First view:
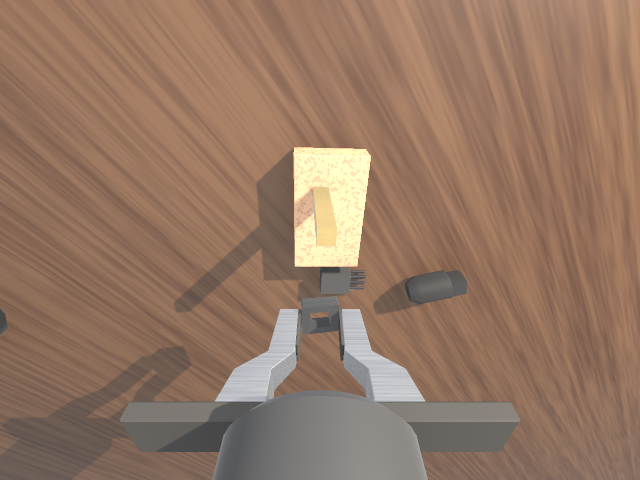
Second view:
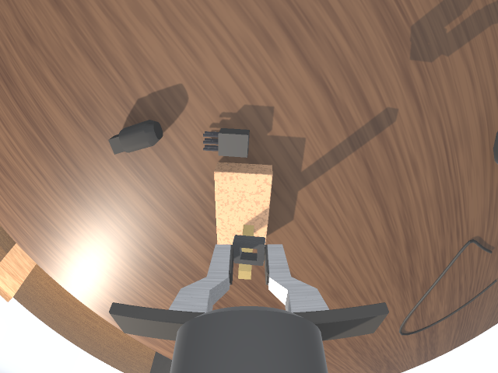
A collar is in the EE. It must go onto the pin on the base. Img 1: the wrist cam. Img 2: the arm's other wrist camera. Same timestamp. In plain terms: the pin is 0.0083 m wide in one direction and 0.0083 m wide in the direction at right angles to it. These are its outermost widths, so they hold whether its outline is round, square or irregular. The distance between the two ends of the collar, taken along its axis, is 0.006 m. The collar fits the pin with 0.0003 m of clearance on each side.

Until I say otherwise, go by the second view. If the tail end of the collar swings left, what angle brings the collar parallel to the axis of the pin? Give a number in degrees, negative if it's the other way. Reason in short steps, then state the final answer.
Leading end at (249, 246)
10 mm back along its center line: (247, 260)
If it were straight, that would be at (248, 260)
The difference has a component of 1.6 px left
At about 1.96 px/mm, that's 1.6 / 1.96 = 0.8 mm
Its tail end leans asin(0.8 / 10) = 5° that way, so its leading end points right
=> -5

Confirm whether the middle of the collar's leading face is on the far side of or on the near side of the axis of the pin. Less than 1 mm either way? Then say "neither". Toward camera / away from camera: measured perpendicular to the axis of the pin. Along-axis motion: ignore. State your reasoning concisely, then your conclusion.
The second view: leading end at (249, 246), pin at (244, 275)
The first view: leading end at (318, 310), pin at (326, 237)
Let g be the gap along the axis, d the offset away from the second view's camera, and s the offset to the right in the second view
s ≈ 1.7 mm
In the second view it looks -15.7 mm out along the axis: 0.78 g + 0.63 d = -15.7
In the first view it looks 32.2 mm out along the axis: 0.51 g - 0.84 d - 0.16 s = 32.2
Solving: g = 7.4 mm, d = -34.1 mm
=> near side
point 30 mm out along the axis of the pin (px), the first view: (333, 283)
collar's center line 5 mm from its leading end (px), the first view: (320, 318)
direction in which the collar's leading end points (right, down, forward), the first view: [-0.13, -0.51, 0.85]
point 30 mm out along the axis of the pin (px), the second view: (241, 314)
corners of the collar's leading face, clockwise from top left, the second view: (234, 234), (265, 236), (264, 258), (235, 255)
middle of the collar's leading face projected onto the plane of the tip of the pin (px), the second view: (250, 237)
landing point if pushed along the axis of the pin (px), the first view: (318, 299)
